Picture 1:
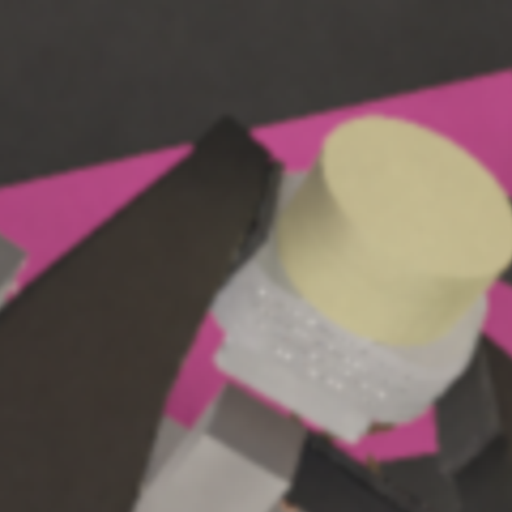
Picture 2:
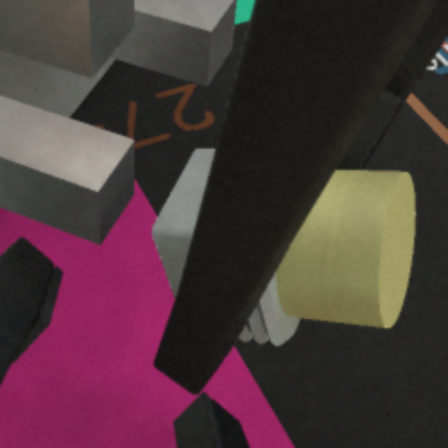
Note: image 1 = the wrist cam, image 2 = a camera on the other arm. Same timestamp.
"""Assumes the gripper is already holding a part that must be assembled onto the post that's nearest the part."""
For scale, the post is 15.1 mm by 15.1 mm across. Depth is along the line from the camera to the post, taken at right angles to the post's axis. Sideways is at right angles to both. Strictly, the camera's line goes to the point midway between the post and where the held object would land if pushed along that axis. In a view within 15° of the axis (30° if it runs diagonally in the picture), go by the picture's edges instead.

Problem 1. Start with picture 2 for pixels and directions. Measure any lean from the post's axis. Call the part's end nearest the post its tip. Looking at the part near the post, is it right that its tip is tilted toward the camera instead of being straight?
No
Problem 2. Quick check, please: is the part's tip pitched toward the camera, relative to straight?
No
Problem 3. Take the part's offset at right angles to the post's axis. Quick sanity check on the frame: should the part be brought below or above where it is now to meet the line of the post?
Above
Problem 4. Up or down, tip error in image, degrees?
Down 15°
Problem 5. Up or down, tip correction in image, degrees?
Up 15°
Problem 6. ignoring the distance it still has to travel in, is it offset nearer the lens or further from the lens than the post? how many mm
further from the lens, 4.1 mm
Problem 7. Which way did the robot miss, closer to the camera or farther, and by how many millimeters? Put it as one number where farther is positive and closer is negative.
+4.1 mm
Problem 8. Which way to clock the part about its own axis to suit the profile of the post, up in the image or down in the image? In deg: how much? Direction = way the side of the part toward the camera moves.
1° down
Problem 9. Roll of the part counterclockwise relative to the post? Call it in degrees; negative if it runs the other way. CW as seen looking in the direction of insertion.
-1
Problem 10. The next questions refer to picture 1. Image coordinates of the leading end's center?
[311, 348]
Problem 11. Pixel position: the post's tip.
[257, 431]
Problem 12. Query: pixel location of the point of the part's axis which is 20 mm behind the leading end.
[364, 275]
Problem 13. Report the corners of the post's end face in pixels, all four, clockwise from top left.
[228, 379], [307, 428], [289, 485], [204, 433]
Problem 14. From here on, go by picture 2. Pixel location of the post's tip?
[117, 193]
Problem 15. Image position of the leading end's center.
[189, 234]
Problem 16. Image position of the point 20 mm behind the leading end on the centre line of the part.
[290, 241]
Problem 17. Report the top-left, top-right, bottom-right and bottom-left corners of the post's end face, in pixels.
[134, 140], [134, 194], [100, 245], [97, 191]
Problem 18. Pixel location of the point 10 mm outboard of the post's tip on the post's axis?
[164, 209]
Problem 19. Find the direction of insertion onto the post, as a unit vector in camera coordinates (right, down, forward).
[-0.89, -0.34, 0.31]
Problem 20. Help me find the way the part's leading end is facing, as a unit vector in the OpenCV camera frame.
[-0.87, -0.07, 0.49]
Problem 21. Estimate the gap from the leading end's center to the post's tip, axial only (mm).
15.3
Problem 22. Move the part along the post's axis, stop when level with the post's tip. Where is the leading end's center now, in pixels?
[118, 208]
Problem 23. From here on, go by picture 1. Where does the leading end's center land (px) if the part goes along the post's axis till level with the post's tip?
[262, 412]
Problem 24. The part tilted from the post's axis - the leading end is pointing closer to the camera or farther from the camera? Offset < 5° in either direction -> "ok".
farther
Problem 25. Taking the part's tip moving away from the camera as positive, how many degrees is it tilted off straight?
19°
